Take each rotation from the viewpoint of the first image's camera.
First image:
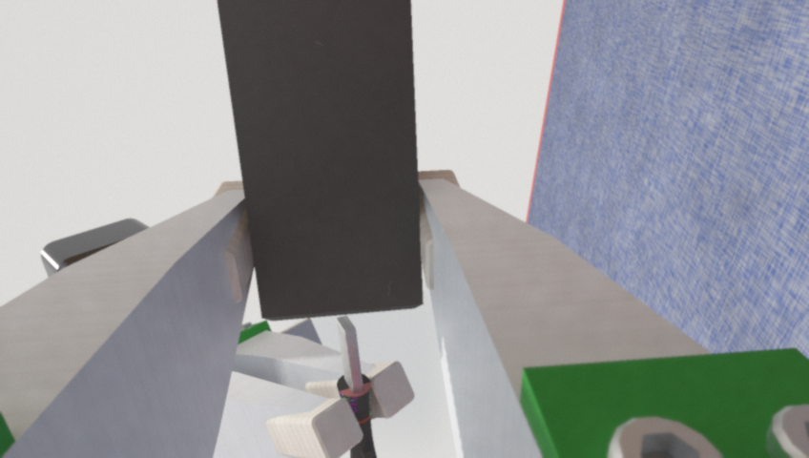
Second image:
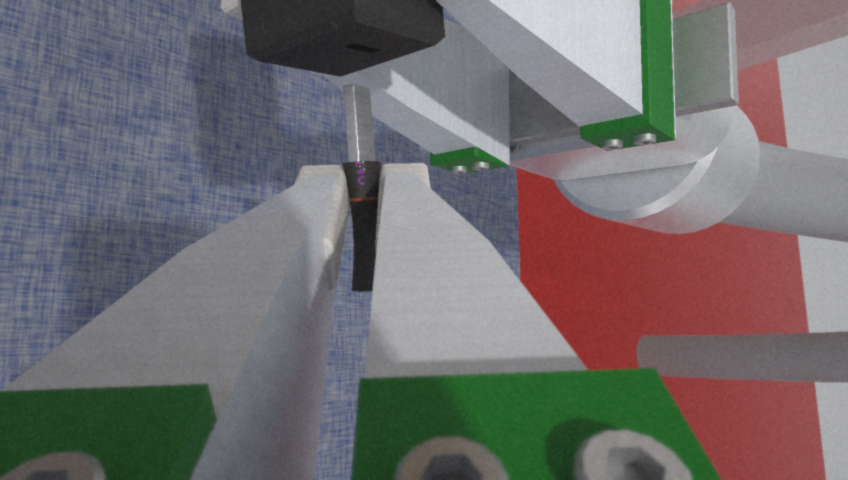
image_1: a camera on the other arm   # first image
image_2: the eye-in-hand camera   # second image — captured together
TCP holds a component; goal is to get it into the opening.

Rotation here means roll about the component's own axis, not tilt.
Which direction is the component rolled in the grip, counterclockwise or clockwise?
Clockwise

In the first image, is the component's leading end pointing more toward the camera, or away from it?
Toward
